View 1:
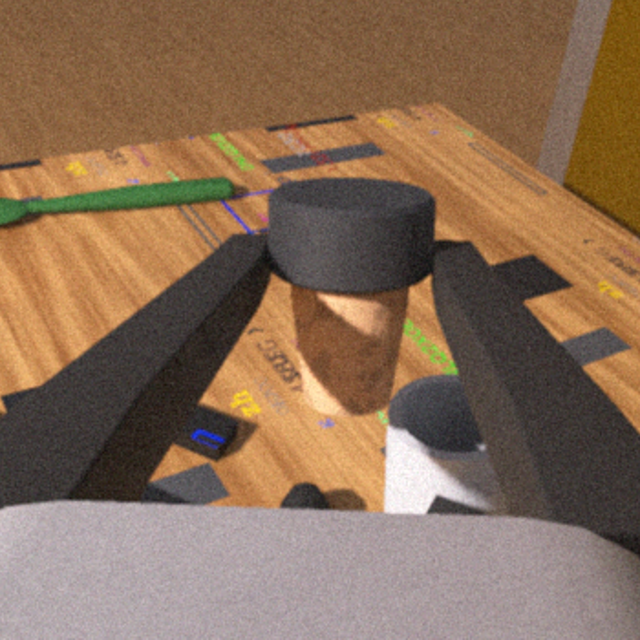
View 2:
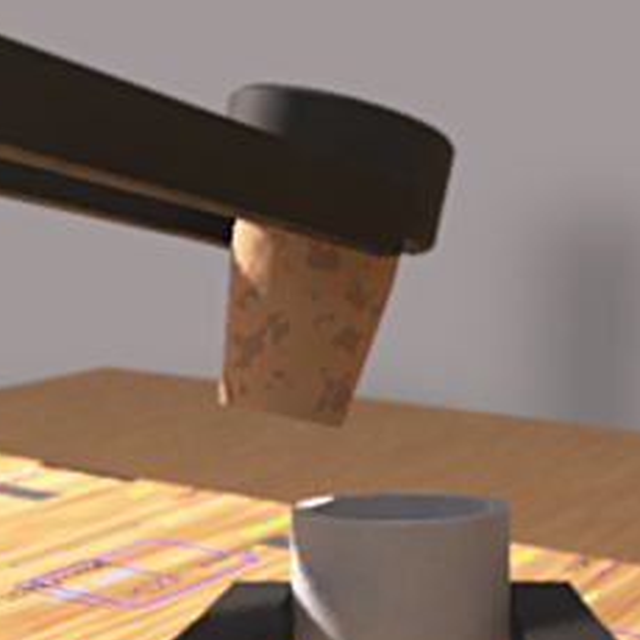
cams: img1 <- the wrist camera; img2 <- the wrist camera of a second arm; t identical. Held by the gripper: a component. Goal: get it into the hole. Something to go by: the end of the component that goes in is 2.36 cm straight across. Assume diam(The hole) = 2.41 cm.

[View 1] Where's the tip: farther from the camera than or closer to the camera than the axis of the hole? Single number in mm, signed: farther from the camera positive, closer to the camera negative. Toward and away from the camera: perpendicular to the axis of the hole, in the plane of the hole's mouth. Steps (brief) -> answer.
View 1: tip at (347, 397), hole at (454, 414)
View 2: tip at (281, 415), hole at (400, 507)
Let g be the gap along the axis, d the offset away from view 1's camera, and s the offset to the right in view 1
s ≈ -22.8 mm
In view 1 it looks 1.4 mm out along the axis: 0.77 g + 0.63 d + 0.04 s = 1.4
In view 2 it looks -17.0 mm across the axis (right is positive): 0.94 d + 0.35 s = -17.0
Solving: g = 10.9 mm, d = -9.6 mm
=> -9.6
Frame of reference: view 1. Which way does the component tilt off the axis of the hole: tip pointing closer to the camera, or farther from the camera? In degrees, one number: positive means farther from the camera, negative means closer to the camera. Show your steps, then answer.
Tip at (347, 397)
30 mm back along its center line: (350, 257)
If it were straight, that would be at (348, 272)
The difference has a component of 19.2 px farther from the camera
At about 2.63 px/mm, that's 19.2 / 2.63 = 7.3 mm
Its rear end leans asin(7.3 / 30) = 14° that way, so its tip points closer to the camera
=> -14
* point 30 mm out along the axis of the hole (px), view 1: (462, 299)
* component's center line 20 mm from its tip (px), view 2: (310, 279)
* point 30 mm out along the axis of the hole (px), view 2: (397, 278)
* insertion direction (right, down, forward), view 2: [0.01, 0.99, 0.14]
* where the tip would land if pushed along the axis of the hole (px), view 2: (283, 491)
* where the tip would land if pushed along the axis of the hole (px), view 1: (347, 439)
